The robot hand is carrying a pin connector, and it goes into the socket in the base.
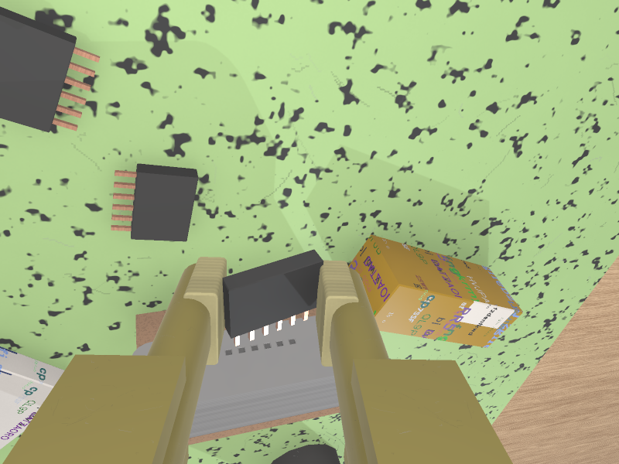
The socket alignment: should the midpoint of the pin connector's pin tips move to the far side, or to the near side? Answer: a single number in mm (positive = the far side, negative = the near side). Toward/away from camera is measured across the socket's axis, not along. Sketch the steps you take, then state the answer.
Leading end at (271, 330), socket at (261, 346)
Gap along the axis ≈ 26.3 mm
Pushed straight in, it lands at (269, 376)
Its miss has a component of 29.4 px to the near side
Scale that way ≈ 2.18 px/mm
Offset = 29.4 / 2.18 = 13.5 mm
So: 13.5
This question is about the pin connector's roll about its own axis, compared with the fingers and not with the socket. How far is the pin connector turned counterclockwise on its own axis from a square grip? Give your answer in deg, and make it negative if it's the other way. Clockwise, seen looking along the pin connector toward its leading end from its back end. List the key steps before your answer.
Across its leading end, its midline runs from (234, 344) to (306, 317)
Square in the fingers, that would run from (231, 330) to (311, 331)
So it's rolled about 27° counterclockwise
So: 27
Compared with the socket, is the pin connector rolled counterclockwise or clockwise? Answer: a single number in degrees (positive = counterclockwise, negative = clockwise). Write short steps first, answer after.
Across its leading end, its midline runs from (234, 344) to (306, 317)
Matched to the socket, that would run from (232, 337) to (309, 324)
So it's rolled about 13° counterclockwise
So: 13
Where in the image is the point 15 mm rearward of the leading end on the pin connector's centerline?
(272, 300)
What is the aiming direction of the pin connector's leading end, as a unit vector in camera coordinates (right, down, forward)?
[-0.07, 0.77, 0.64]
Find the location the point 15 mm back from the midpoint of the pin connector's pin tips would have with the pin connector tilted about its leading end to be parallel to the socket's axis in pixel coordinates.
(273, 300)
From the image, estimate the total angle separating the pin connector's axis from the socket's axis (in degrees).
1
